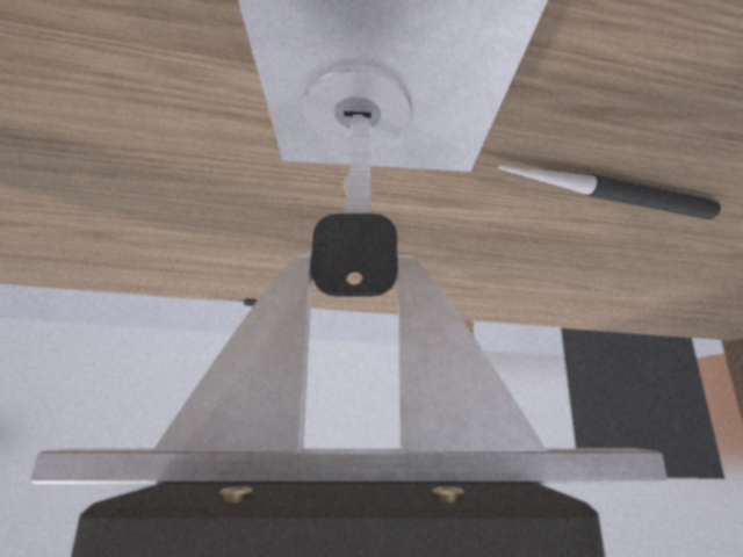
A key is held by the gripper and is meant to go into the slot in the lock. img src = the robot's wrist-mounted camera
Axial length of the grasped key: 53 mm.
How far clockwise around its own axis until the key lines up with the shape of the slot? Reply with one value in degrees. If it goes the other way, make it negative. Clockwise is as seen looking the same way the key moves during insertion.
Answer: +3
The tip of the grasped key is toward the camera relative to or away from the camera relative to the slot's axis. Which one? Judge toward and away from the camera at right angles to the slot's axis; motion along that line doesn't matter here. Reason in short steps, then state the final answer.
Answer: Tip at (357, 117), slot at (357, 114)
Gap along the axis ≈ 0.2 mm
Pushed straight in, it lands at (357, 116)
Its miss has a component of 2.4 px away from the camera
Scale that way ≈ 2.46 px/mm
Offset = 2.4 / 2.46 = 1.0 mm
So: away
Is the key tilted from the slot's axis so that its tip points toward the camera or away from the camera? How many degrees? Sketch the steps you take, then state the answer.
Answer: Tip at (357, 117)
50 mm back along its center line: (354, 283)
If it were straight, that would be at (347, 282)
The difference has a component of 0.7 px away from the camera
At about 1.32 px/mm, that's 0.7 / 1.32 = 0.5 mm
Its rear end leans asin(0.5 / 50) = 1° that way, so its tip points toward the camera
So: toward, 1°
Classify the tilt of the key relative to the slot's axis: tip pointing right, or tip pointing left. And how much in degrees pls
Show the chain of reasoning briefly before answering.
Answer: Tip at (357, 117)
50 mm back along its center line: (354, 283)
If it were straight, that would be at (347, 282)
The difference has a component of 7.1 px right
At about 4.1 px/mm, that's 7.1 / 4.1 = 1.7 mm
Its rear end leans asin(1.7 / 50) = 2° that way, so its tip points left
So: left, 2°
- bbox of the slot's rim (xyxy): [343, 110, 371, 118]
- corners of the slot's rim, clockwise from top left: (343, 110), (371, 112), (371, 118), (343, 116)
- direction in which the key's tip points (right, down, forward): [0.00, -0.94, 0.34]
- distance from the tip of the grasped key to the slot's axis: 1.0 mm
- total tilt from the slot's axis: 2°
